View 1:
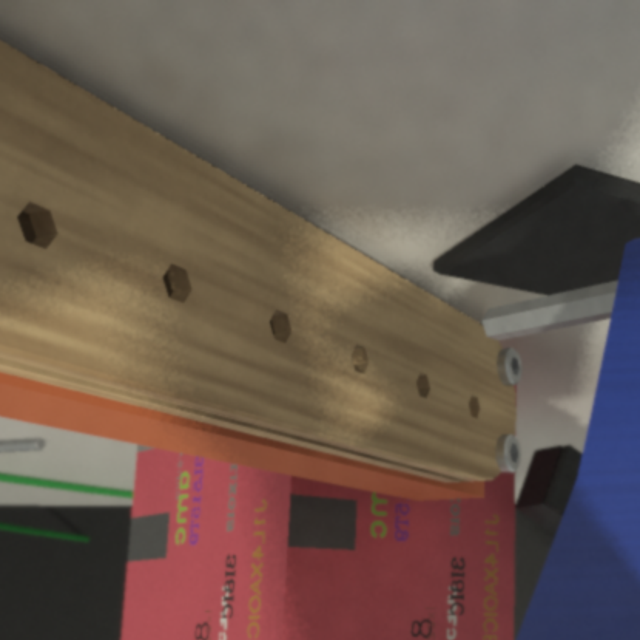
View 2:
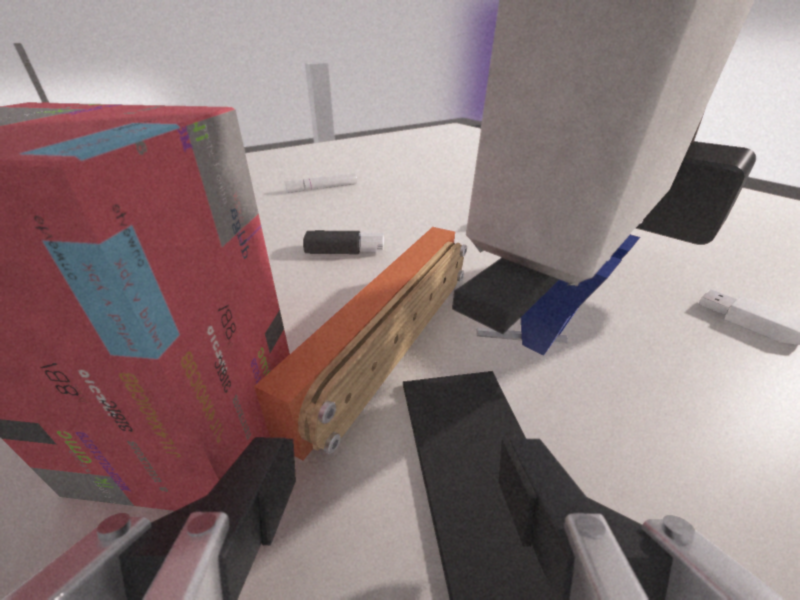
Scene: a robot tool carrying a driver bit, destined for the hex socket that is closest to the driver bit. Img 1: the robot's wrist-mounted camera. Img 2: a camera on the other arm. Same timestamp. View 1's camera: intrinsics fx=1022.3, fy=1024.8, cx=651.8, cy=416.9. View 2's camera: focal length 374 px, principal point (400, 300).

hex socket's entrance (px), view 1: (280, 326)
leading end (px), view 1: (492, 324)
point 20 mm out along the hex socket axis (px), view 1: (435, 309)
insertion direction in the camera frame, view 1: [-0.96, 0.07, 0.28]
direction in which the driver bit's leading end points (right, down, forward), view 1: [-0.81, 0.10, 0.57]
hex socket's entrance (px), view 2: (414, 316)
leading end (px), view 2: (476, 331)
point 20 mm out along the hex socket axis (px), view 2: (459, 331)
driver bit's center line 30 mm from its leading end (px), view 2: (557, 339)
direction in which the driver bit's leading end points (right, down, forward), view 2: [-0.99, -0.08, 0.15]
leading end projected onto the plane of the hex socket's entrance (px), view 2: (414, 312)
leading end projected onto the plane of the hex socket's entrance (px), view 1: (280, 346)

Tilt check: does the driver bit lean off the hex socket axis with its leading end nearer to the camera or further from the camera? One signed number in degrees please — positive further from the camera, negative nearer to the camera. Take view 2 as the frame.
-13

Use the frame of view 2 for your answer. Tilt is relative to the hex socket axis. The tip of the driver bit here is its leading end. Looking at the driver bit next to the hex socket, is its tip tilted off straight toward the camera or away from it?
Its tip is tilted off toward the camera.

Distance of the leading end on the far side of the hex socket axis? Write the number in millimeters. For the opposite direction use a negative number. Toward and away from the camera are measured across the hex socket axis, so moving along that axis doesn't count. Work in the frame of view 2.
-1.7

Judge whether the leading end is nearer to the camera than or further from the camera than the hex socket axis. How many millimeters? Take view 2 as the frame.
nearer, 1.7 mm

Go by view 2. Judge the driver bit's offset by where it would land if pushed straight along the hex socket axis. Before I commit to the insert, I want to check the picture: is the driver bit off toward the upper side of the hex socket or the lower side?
It's off toward the upper side in the picture.

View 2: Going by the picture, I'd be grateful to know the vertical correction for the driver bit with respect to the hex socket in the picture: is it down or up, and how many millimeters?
Down, 1.7 mm
